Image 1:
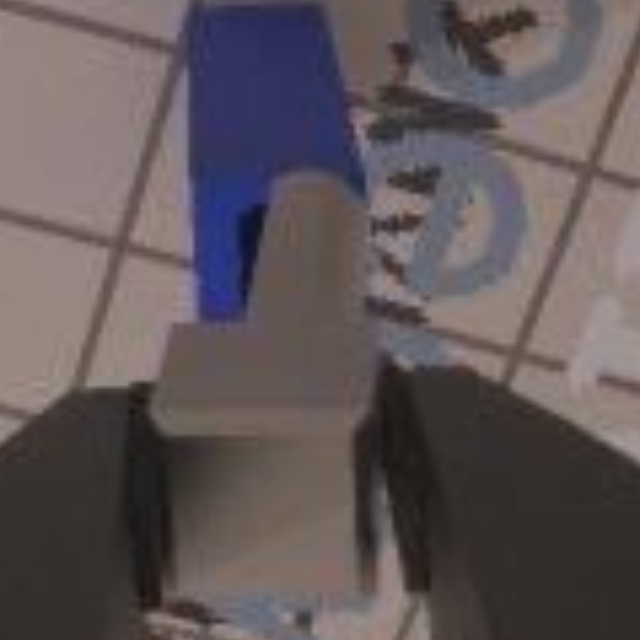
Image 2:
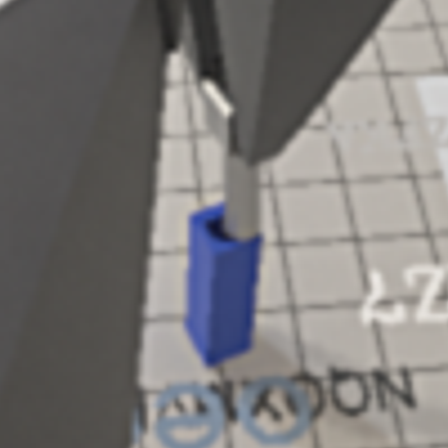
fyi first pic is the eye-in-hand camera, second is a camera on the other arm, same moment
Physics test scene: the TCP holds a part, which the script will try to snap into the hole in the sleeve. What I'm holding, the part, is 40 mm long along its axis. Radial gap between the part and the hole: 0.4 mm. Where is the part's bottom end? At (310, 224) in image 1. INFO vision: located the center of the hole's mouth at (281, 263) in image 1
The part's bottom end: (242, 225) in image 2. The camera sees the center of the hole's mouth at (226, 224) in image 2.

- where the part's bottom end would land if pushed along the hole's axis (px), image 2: (242, 227)
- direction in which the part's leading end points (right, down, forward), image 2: [0.00, 0.83, 0.56]
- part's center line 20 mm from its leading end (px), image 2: (241, 160)
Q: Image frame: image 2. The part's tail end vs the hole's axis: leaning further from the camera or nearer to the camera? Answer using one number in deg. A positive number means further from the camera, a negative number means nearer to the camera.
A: 6
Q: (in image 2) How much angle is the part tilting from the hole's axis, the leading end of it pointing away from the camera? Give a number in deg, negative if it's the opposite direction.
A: -6
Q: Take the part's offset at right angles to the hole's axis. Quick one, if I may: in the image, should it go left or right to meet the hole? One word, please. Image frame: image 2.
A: left
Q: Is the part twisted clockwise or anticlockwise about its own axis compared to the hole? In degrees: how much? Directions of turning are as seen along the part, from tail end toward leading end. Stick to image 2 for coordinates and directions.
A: anticlockwise, 1°
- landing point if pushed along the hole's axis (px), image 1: (310, 222)
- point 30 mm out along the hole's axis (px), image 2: (232, 134)
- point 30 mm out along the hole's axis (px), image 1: (305, 463)
